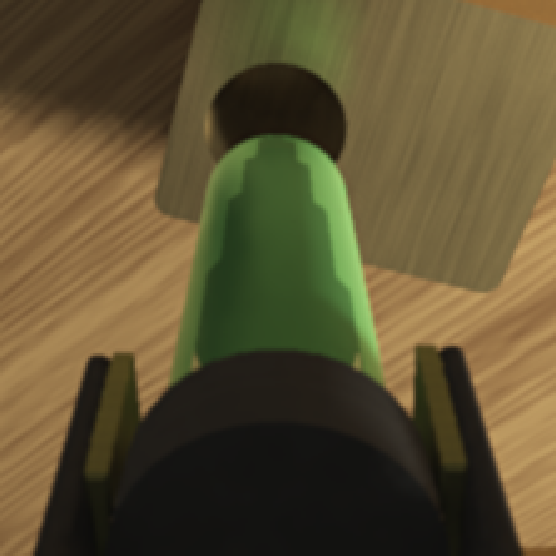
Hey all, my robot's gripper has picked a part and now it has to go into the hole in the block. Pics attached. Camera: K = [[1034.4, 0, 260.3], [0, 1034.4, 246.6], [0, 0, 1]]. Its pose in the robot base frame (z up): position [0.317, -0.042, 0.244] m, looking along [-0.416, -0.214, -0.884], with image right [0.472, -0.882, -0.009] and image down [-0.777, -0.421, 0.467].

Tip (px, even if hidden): (275, 201)
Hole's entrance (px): (276, 130)
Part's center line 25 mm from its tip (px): (275, 249)
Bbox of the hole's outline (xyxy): [206, 63, 346, 194]
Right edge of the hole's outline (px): (346, 129)
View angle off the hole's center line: 21°
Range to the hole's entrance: 21.5 cm
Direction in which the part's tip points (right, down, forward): [0.01, -0.35, 0.93]
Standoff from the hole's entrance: 25 mm
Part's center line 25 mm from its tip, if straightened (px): (276, 266)
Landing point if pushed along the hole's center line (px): (275, 150)
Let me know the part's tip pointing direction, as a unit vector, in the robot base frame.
[-0.11, -0.06, -0.99]
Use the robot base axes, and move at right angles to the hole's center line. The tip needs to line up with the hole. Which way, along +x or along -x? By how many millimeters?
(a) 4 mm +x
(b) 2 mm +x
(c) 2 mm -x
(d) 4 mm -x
a
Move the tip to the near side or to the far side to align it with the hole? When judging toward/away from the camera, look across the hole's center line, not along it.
Near side
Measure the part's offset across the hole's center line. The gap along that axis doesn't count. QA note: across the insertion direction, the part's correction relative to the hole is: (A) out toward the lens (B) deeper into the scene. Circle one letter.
A
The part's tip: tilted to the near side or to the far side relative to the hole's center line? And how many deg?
7° to the far side
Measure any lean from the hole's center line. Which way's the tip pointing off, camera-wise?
Away from the camera.
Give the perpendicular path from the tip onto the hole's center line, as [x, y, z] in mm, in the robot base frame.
[3.9, 1.9, 0.0]
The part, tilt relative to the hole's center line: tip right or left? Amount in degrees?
0°
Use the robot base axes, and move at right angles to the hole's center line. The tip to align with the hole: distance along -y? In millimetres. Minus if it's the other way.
-2
